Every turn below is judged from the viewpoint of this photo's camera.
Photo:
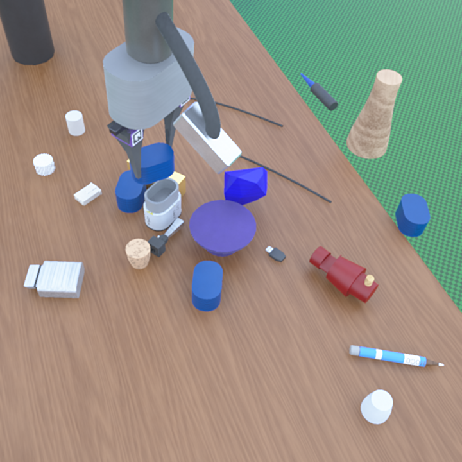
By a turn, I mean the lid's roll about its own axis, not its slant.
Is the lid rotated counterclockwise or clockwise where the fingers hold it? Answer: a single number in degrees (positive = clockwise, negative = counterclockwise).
28

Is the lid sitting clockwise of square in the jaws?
yes
